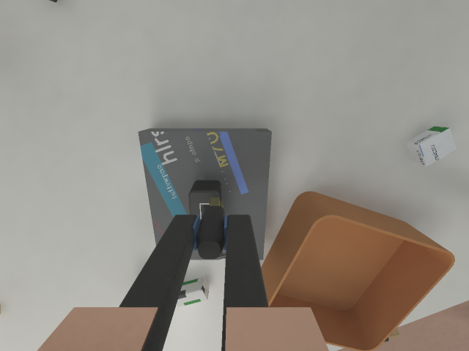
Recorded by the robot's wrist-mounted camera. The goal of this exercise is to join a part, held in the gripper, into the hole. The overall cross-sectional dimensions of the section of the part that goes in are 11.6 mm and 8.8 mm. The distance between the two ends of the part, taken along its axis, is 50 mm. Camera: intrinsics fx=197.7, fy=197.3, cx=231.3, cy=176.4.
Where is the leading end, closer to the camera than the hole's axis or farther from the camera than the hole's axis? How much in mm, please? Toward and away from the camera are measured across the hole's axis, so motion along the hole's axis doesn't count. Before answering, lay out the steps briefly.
Leading end at [215, 204], hole at [205, 211]
Gap along the axis ≈ 6.2 mm
Pushed straight in, it lands at [216, 200]
Its miss has a component of 12.3 px closer to the camera
Scale that way ≈ 1.18 px/mm
Offset = 12.3 / 1.18 = 10.4 mm
Answer: closer, 10.4 mm

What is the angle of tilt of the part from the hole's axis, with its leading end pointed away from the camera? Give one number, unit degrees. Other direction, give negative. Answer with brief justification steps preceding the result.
Leading end at [215, 204]
30 mm back along its center line: [212, 227]
If it were straight, that would be at [211, 229]
The difference has a component of 1.7 px closer to the camera
At about 1.49 px/mm, that's 1.7 / 1.49 = 1.1 mm
Its tail end leans asin(1.1 / 30) = 2° that way, so its leading end points farther from the camera
Answer: 2

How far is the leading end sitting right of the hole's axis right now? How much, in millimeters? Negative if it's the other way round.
6.1

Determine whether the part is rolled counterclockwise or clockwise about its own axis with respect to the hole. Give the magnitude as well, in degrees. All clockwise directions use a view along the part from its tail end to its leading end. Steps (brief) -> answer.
Across its leading end, its midline runs from [209, 204] to [221, 204]
Matched to the hole, that would run from [209, 204] to [221, 204]
So it's rolled about 0°
Answer: 0°

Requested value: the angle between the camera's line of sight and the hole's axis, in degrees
30°

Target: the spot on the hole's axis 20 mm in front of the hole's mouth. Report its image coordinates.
[201, 226]
